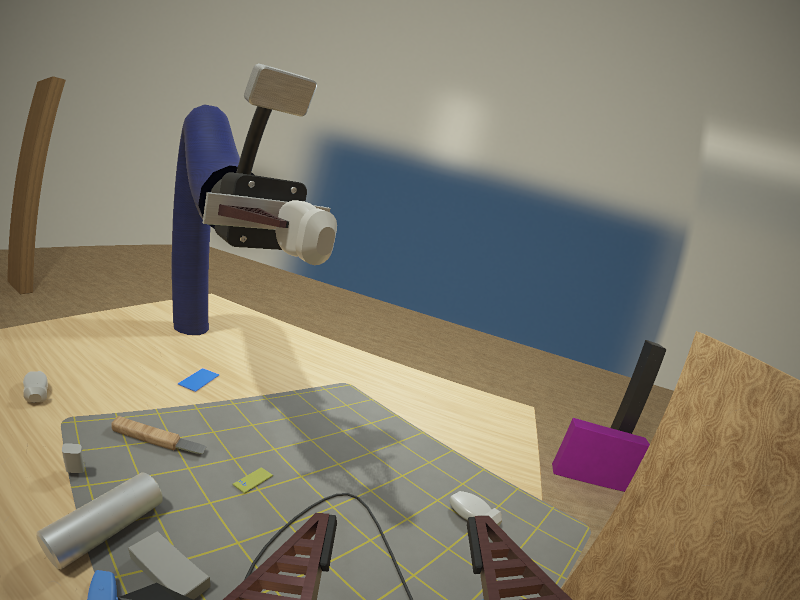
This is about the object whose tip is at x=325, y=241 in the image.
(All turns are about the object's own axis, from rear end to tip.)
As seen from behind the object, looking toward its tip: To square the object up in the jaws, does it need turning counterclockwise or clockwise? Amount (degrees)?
clockwise, 1 degree
